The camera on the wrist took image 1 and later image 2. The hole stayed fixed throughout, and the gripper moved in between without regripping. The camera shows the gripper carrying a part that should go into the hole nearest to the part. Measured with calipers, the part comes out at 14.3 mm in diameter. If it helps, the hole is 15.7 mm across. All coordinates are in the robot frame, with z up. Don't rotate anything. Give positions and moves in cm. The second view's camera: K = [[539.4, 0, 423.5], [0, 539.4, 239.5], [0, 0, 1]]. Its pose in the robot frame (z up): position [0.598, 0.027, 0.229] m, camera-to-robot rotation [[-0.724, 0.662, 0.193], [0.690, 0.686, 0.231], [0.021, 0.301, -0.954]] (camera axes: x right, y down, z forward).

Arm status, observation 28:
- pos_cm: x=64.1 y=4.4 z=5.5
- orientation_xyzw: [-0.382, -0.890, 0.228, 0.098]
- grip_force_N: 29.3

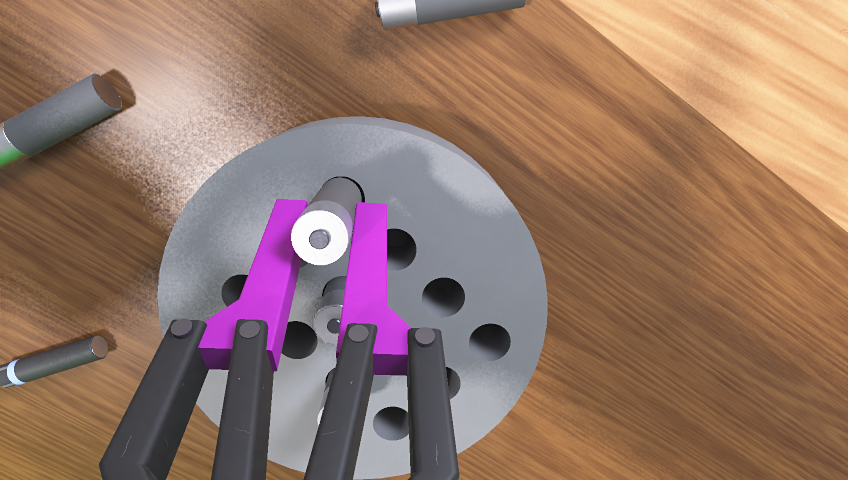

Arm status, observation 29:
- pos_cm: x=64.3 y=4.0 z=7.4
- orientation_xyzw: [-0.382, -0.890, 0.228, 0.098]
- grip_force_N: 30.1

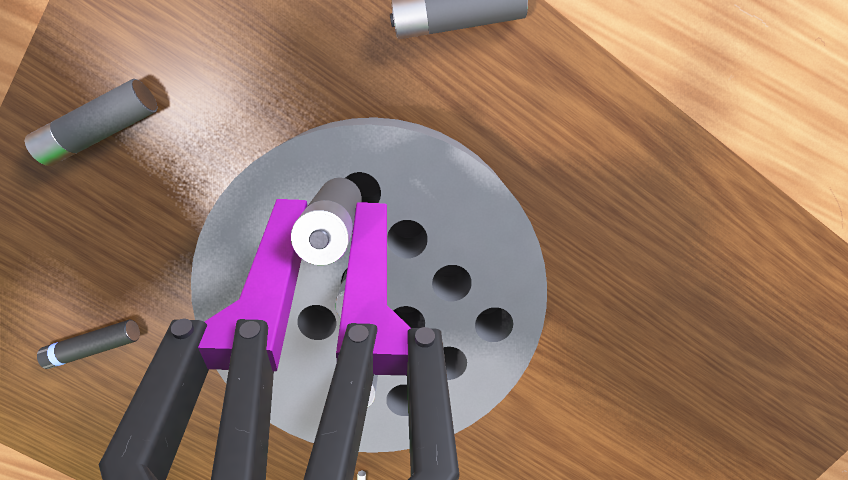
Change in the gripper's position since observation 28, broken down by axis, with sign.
x=0.2 y=-0.4 z=1.9
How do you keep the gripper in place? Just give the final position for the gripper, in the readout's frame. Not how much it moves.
x=64.3 y=4.0 z=7.4
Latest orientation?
[-0.382, -0.890, 0.228, 0.098]
